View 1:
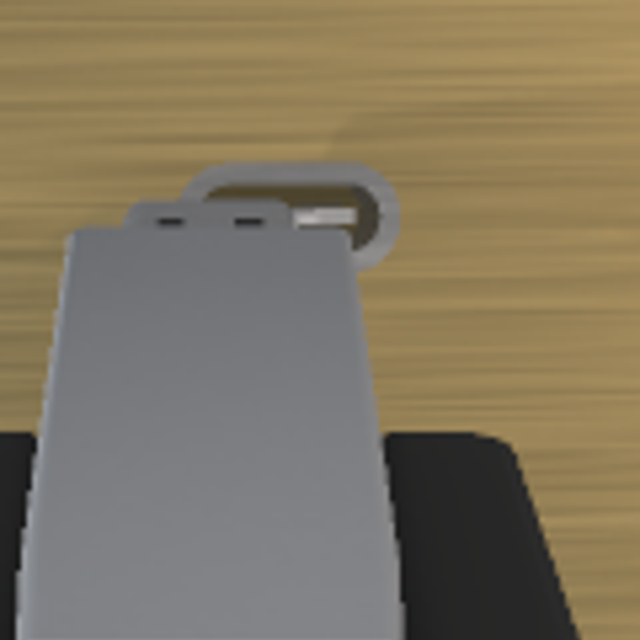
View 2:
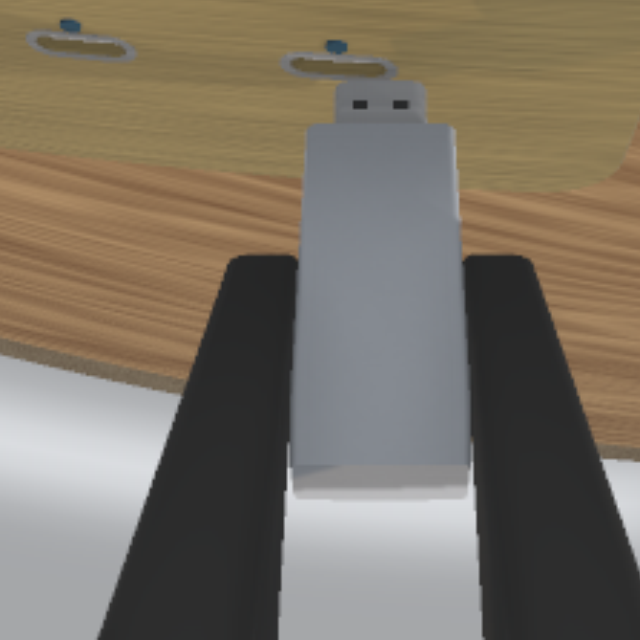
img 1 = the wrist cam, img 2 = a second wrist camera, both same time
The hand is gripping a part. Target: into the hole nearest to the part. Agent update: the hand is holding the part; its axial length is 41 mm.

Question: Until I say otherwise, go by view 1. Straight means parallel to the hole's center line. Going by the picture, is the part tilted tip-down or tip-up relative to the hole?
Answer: tip-up

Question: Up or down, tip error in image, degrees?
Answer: Up 20.3°

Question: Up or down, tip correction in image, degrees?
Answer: Down 20.3°

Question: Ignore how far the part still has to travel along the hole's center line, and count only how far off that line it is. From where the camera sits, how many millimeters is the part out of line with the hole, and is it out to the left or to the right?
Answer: 4.0 mm, to the left

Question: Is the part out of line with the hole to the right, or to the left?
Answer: left

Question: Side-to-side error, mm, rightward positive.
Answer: -4.0 mm

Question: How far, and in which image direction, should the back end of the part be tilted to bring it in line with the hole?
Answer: 4.2° to the right
